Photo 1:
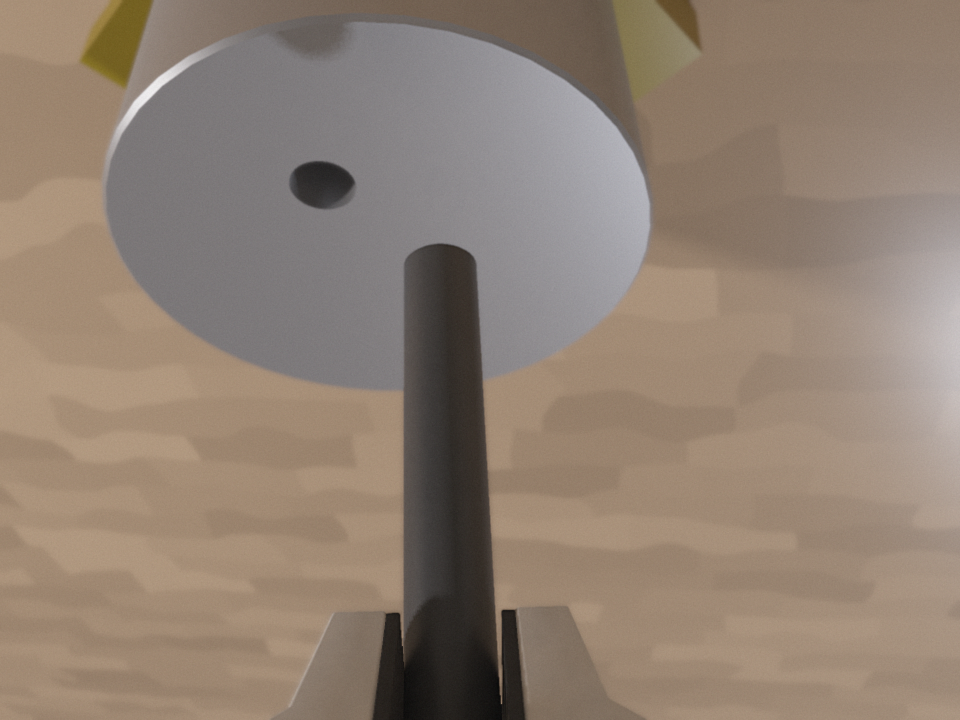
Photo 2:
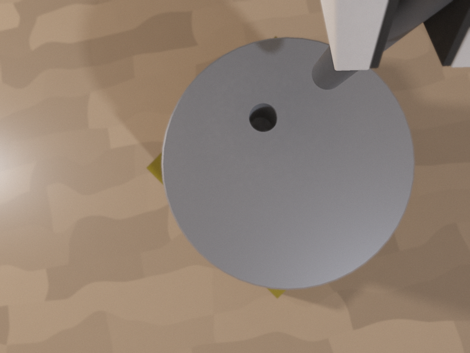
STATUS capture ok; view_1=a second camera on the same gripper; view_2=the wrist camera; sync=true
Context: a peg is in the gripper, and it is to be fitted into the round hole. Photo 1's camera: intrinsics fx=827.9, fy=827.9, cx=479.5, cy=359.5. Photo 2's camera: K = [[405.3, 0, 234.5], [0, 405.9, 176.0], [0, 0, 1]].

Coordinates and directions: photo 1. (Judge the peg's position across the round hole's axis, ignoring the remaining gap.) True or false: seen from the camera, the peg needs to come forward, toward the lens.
False
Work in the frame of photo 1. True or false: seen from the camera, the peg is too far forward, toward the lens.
True
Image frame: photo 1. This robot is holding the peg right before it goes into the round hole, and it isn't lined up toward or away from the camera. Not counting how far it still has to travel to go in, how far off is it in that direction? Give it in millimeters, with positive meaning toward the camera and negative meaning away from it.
+12 mm
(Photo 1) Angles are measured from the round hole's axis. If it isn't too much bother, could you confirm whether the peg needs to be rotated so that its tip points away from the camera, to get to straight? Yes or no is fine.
Yes
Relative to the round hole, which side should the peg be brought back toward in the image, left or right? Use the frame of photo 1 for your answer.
Left
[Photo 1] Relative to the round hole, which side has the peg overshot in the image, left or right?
Right
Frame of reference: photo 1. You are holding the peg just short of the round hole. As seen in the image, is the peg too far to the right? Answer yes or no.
Yes
